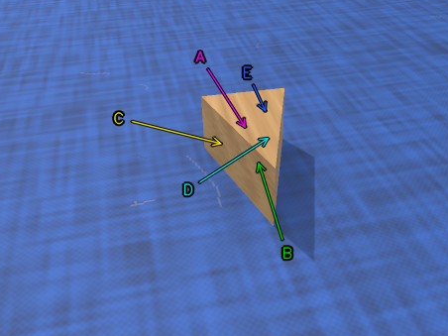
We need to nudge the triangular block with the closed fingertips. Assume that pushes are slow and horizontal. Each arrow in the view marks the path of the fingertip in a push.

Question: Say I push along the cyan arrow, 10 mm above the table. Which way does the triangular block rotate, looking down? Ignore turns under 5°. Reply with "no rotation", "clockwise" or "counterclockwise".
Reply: counterclockwise
